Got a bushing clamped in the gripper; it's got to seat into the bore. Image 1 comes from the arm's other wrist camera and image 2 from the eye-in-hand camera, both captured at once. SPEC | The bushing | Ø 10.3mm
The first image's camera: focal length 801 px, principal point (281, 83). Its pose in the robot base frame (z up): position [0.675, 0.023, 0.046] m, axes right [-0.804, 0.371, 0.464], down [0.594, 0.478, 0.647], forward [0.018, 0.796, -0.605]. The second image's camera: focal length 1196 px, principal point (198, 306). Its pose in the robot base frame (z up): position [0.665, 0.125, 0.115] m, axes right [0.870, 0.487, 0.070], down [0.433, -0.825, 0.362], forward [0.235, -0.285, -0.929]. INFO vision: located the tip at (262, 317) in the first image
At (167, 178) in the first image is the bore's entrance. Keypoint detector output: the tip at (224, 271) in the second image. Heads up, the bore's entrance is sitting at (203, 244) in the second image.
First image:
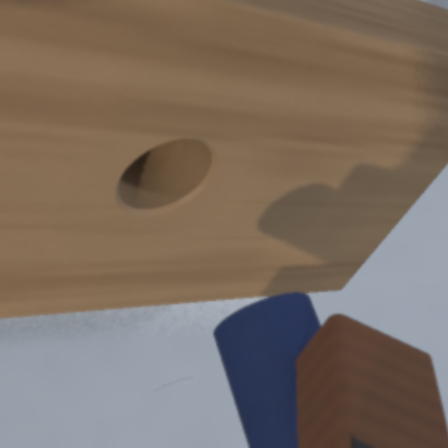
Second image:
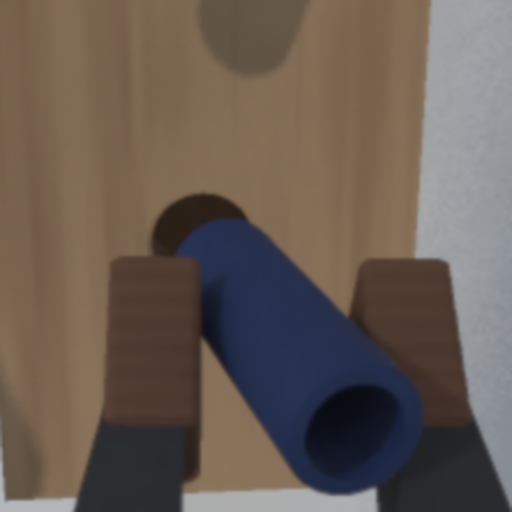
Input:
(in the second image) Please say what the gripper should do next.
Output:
Swing the bushing's back end 10° left and 4° toward the camera, pivoting on its tip. Shift the bushing 1 mm left and 3 mm away from the camera. Then push it straight in.
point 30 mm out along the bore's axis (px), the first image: (297, 424)
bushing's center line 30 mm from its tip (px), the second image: (345, 420)
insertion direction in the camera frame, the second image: [-0.07, -0.36, 0.93]
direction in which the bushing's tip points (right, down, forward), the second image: [-0.26, -0.37, 0.89]
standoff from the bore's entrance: 18 mm
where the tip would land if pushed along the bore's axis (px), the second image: (209, 213)
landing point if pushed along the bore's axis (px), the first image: (189, 183)

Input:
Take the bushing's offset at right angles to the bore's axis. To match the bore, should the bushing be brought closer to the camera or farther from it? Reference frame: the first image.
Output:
Closer

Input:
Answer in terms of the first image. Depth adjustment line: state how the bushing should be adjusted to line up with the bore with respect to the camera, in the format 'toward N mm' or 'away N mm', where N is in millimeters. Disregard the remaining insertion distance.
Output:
toward 3 mm

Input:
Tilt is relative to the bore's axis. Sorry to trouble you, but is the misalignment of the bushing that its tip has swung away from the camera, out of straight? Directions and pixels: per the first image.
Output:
No
